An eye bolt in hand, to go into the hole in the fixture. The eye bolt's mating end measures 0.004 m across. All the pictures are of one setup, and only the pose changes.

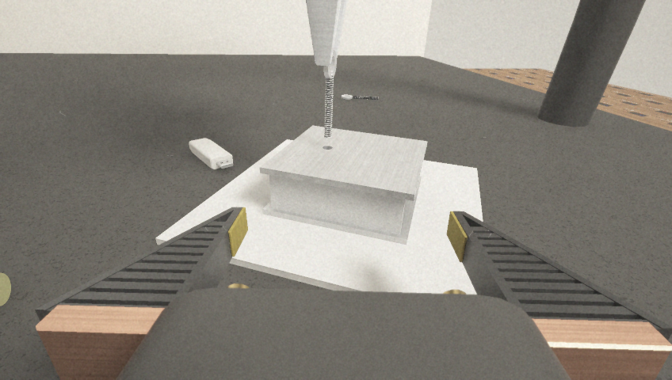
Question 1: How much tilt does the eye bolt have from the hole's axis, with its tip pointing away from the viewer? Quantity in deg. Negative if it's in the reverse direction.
0
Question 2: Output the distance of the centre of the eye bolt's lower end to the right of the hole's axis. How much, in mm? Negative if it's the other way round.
0.0
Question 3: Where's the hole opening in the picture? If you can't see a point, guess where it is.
[327, 147]
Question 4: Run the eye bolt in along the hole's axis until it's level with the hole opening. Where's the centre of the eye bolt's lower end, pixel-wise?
[327, 147]
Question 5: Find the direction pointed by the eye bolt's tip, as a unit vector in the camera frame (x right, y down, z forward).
[-0.04, 0.88, 0.47]

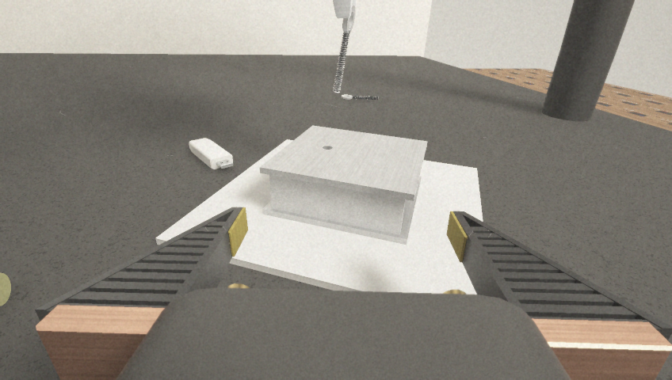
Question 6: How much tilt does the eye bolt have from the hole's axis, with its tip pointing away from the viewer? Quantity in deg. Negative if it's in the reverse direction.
1
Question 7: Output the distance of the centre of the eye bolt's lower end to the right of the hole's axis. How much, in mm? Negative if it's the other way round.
3.6
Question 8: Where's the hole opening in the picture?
[327, 147]
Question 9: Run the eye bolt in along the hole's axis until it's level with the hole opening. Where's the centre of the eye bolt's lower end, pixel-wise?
[334, 135]
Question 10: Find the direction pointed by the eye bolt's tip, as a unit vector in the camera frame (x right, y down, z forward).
[-0.17, 0.86, 0.47]

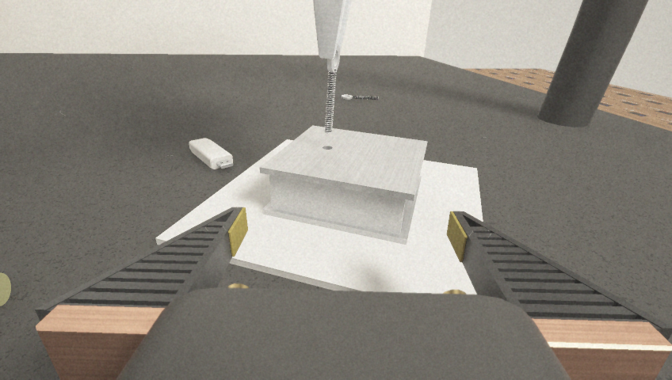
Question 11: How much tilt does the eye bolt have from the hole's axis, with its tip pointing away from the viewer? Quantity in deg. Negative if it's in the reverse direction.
-1
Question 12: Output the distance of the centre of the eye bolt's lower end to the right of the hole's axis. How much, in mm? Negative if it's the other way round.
0.1
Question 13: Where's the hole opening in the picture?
[327, 147]
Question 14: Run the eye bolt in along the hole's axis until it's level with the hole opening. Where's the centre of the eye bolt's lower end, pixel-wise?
[327, 147]
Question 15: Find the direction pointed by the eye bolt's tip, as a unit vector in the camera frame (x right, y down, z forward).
[-0.08, 0.89, 0.45]

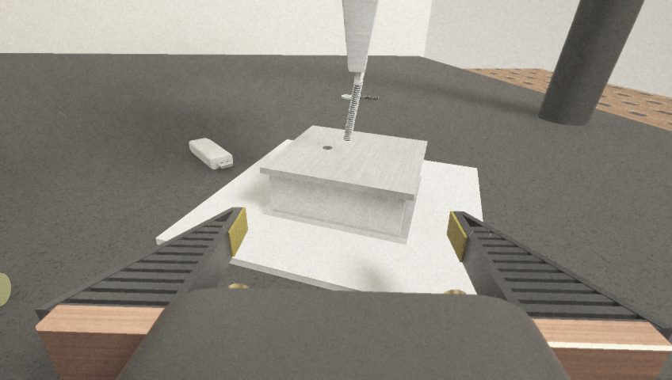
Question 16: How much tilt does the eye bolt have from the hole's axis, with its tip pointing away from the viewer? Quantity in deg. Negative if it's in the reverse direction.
11
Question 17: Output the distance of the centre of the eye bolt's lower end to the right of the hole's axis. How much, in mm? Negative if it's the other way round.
9.6
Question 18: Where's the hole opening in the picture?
[327, 147]
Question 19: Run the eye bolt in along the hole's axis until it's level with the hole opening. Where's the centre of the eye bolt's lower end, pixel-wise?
[346, 151]
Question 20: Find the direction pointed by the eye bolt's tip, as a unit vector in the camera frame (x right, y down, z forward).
[-0.15, 0.77, 0.63]

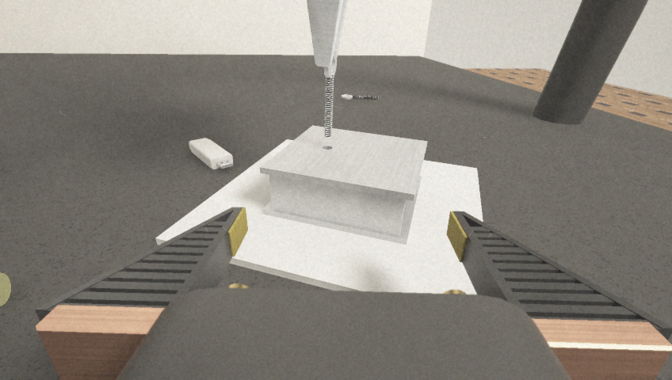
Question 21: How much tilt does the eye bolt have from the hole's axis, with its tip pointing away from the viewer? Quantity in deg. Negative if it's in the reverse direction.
0
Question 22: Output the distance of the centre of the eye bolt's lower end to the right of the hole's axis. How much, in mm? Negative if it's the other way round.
0.1
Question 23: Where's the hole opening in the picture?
[327, 147]
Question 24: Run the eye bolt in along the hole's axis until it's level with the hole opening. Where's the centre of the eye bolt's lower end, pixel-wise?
[327, 147]
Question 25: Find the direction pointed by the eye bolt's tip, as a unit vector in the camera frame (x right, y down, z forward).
[-0.04, 0.88, 0.47]

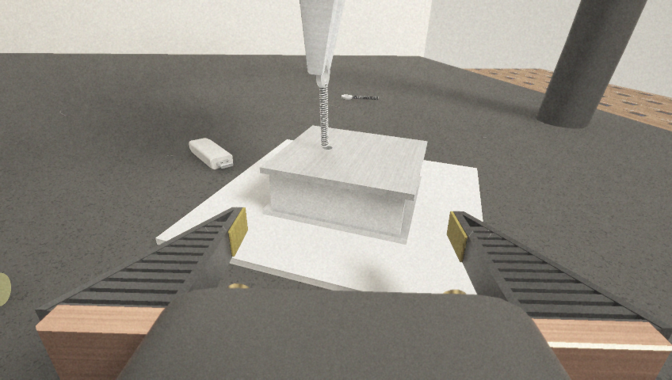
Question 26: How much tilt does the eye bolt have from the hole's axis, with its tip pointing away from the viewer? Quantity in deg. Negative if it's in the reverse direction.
2
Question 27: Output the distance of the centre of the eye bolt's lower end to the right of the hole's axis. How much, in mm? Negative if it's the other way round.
-1.4
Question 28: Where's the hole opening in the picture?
[327, 147]
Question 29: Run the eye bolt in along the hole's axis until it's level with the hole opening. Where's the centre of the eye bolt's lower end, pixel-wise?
[324, 149]
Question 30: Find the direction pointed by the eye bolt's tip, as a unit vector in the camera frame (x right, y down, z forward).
[0.01, 0.87, 0.50]
